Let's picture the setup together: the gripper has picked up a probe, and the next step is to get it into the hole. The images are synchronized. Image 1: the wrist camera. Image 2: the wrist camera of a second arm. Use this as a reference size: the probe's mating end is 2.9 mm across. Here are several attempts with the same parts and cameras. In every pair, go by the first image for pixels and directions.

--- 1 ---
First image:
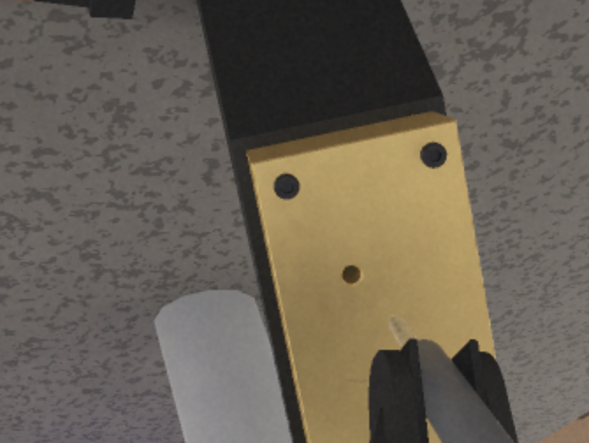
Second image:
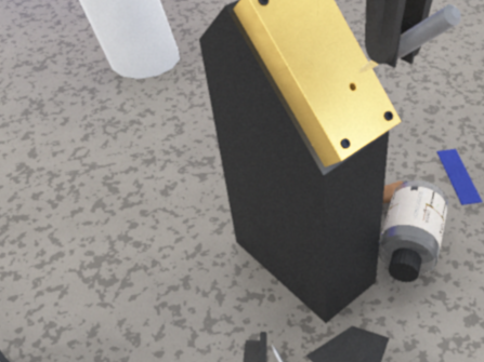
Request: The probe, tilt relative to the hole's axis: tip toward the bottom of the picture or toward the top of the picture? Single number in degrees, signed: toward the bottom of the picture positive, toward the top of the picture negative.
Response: 0
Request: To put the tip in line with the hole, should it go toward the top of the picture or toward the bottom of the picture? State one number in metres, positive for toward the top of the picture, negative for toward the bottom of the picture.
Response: 0.0032
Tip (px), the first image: (391, 315)
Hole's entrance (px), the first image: (351, 275)
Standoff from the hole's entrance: 0.0131 m

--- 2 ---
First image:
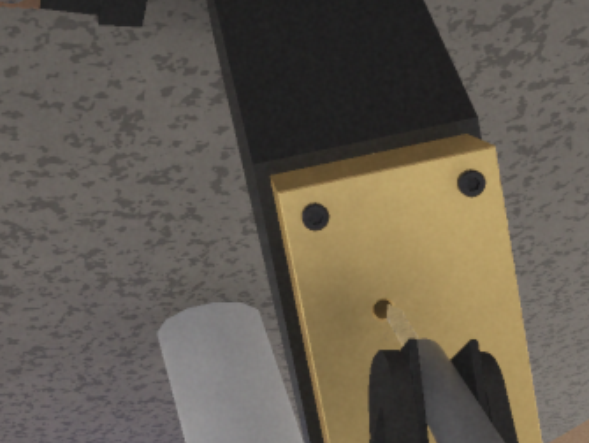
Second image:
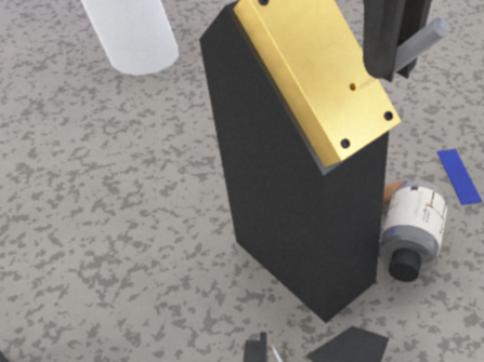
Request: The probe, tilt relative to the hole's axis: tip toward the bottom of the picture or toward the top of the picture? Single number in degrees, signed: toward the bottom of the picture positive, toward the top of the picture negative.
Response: -4
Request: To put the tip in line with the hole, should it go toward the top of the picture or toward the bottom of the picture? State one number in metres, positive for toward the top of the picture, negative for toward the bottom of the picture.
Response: -0.0021
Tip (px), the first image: (388, 305)
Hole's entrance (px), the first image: (383, 310)
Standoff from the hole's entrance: 0.0034 m

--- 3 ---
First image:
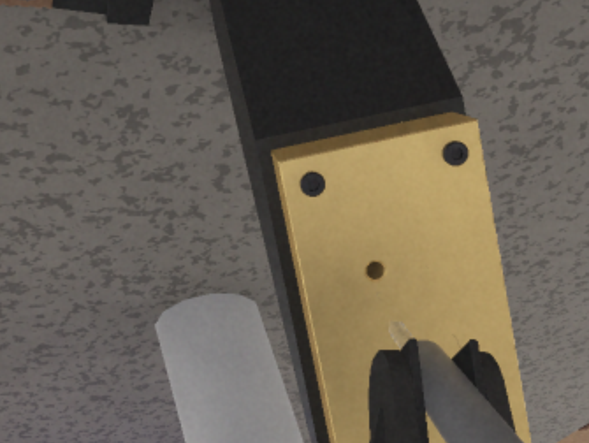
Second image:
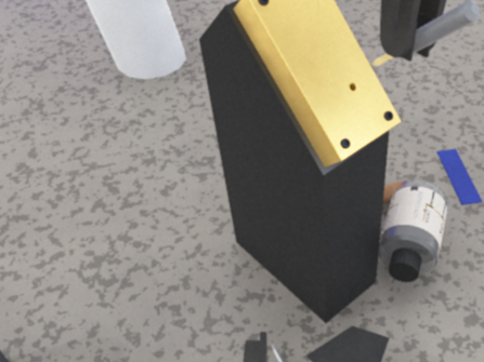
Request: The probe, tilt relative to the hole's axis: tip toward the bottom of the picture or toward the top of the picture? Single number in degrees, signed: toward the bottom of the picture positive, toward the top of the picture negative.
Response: 2
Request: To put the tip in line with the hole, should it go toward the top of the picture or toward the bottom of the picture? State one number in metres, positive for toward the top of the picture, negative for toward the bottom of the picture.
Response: 0.0041
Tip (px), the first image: (390, 321)
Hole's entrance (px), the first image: (375, 271)
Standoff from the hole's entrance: 0.0166 m

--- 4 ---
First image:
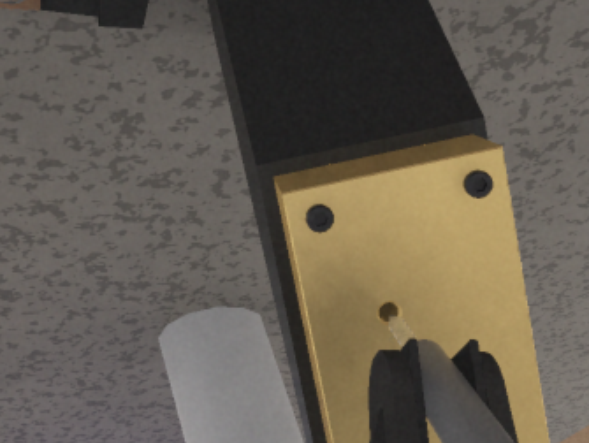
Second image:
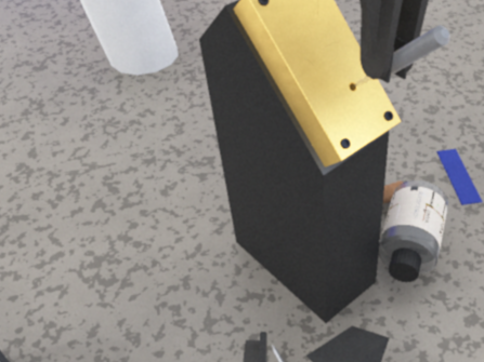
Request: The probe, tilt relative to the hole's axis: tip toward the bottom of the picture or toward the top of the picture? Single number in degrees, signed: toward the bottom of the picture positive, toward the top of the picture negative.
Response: 0
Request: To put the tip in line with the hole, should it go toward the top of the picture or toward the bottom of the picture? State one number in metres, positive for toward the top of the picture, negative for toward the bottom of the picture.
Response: 0.0000
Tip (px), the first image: (390, 315)
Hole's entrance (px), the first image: (389, 313)
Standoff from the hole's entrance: 0.0012 m

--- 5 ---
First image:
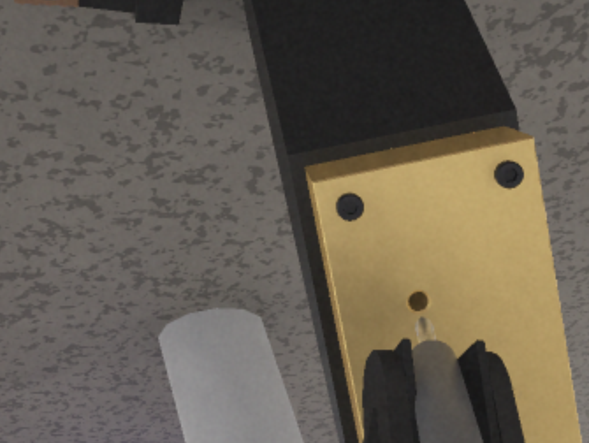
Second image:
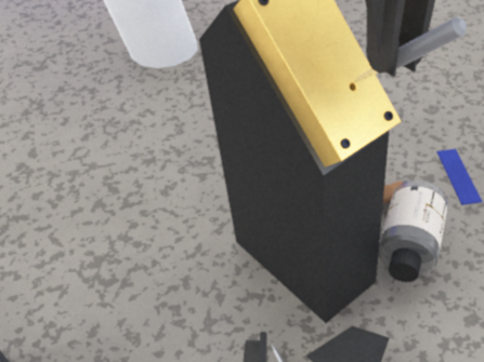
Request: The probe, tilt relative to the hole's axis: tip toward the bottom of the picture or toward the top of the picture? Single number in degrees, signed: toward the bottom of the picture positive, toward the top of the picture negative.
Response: 0
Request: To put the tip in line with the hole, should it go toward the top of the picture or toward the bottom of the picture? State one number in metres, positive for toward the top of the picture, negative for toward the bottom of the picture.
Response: 0.0019
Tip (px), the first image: (422, 317)
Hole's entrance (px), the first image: (418, 302)
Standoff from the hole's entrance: 0.0025 m

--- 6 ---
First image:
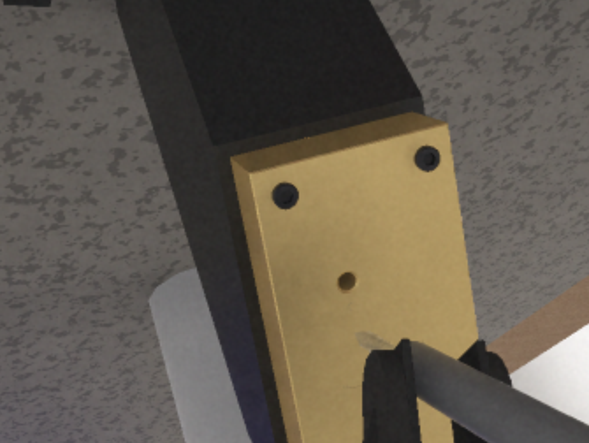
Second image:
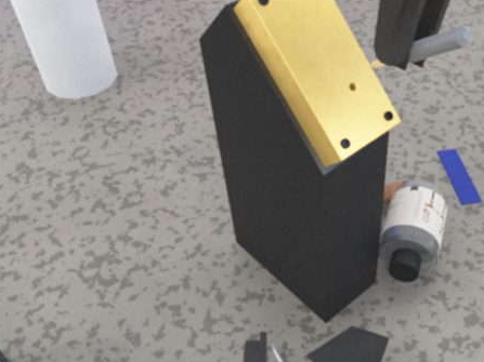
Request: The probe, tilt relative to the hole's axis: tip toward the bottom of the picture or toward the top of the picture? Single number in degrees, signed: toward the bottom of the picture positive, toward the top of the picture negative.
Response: 9
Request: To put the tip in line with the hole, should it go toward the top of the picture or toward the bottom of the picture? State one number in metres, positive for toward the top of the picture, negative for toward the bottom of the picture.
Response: 0.0048
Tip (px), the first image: (355, 333)
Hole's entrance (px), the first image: (348, 282)
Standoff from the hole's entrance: 0.0119 m
